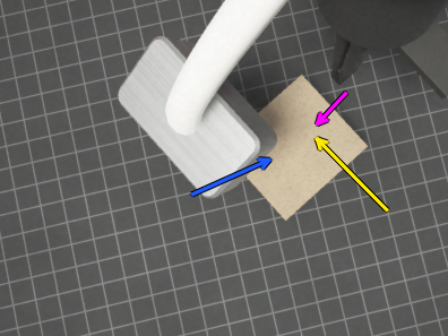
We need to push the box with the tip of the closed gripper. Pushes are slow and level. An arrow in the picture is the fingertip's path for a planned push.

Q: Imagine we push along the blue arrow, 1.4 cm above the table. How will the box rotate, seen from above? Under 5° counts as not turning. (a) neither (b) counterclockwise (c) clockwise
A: a
